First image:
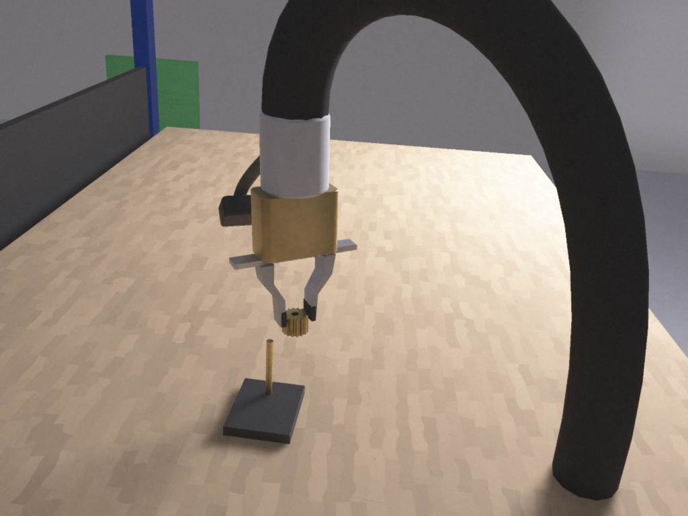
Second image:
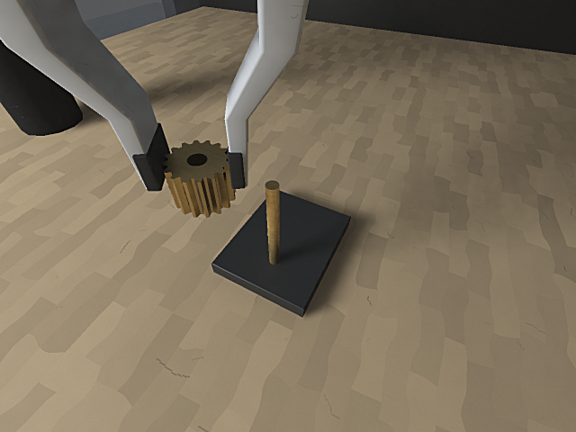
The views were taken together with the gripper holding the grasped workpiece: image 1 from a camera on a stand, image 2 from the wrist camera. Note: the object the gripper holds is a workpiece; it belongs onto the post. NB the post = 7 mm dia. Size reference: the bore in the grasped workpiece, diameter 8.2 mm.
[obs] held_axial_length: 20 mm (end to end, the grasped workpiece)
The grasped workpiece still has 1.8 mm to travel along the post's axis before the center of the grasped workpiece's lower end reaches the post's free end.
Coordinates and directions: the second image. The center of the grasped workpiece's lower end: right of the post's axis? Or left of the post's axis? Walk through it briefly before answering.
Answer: Leading end at (205, 195), post at (272, 185)
Gap along the axis ≈ 1.8 mm
Pushed straight on, it lands at (206, 198)
Its miss has a component of 66.8 px left
Scale that way ≈ 2.14 px/mm
Offset = 66.8 / 2.14 = 31.2 mm
Answer: left
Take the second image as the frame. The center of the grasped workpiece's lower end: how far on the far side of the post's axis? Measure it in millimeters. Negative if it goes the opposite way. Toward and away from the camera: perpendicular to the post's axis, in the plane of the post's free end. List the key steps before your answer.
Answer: The second image: leading end at (205, 195), post at (272, 185)
The first image: leading end at (295, 330), post at (269, 340)
Let g be the gap along the axis, d the offset away from the second image's camera, and s the offset to the right in the second image
s ≈ -31.3 mm
In the second image it looks -3.7 mm out along the axis: 0.76 g + 0.65 d + 0.1 s = -3.7
In the first image it looks 10.7 mm out along the axis: 0.85 g - 0.47 d - 0.25 s = 10.7
Solving: g = 1.8 mm, d = -2.9 mm
Answer: -2.9
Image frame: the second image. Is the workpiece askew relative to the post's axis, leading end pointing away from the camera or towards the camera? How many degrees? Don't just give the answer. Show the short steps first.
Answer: If it were straight, the workpiece would be seen about 49° from end-on
It's seen about 46° from end-on
Its top leans 49 - 46 = 3° towards the camera, so its leading end points away from the camera
Answer: 3° away
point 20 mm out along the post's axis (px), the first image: (270, 323)
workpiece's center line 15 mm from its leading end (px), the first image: (295, 318)
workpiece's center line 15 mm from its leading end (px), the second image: (199, 169)
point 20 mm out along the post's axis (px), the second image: (271, 150)
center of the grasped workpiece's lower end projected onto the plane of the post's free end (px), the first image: (295, 332)
